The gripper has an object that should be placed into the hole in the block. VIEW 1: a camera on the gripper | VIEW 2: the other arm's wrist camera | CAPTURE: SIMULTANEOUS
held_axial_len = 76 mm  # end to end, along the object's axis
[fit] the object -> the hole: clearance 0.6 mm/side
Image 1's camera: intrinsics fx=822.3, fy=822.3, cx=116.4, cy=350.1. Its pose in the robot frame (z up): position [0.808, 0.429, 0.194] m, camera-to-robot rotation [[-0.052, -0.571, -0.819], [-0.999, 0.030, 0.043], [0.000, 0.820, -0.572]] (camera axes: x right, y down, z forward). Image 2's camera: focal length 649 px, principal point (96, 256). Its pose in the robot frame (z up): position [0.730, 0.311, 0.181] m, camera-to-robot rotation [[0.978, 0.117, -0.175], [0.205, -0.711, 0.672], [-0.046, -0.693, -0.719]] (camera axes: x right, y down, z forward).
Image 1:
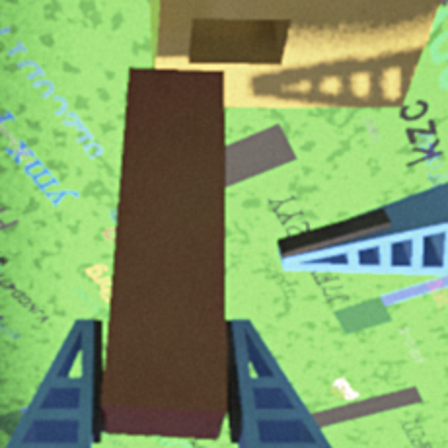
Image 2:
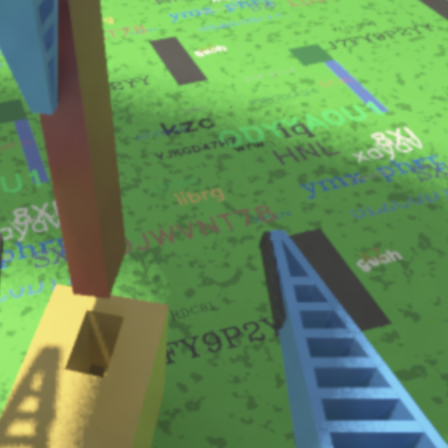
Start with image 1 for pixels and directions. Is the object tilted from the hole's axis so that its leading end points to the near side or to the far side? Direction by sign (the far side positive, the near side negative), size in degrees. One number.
-4
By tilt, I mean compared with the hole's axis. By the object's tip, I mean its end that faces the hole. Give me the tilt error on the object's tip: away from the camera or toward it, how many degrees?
Toward the camera, 4°
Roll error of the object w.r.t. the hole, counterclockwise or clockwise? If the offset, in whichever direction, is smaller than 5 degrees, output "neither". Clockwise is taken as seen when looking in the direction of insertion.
neither
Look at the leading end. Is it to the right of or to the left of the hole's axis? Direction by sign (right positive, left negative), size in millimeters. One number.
-13.5
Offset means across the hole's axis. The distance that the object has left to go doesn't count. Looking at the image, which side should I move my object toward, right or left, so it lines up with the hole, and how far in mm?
Right, 13.5 mm
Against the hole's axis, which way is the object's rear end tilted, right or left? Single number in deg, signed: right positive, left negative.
-4
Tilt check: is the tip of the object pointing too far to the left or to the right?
right
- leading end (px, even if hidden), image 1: (175, 84)
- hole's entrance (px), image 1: (238, 42)
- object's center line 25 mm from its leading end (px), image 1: (171, 178)
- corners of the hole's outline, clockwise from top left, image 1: (192, 18), (291, 19), (281, 65), (187, 63)
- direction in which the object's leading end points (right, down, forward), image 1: [0.06, -0.86, 0.50]
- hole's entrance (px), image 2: (95, 342)
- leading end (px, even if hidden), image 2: (101, 273)
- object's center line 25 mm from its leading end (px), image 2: (90, 197)
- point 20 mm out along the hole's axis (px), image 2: (91, 292)
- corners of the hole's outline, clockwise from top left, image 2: (86, 309), (124, 316), (105, 378), (64, 369)
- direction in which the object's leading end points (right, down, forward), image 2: [0.11, 0.75, 0.66]
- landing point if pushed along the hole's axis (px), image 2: (102, 302)
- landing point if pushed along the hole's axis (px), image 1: (173, 48)
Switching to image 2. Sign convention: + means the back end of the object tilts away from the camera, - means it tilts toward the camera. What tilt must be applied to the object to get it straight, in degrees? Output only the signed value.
-5
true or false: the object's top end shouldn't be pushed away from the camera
true
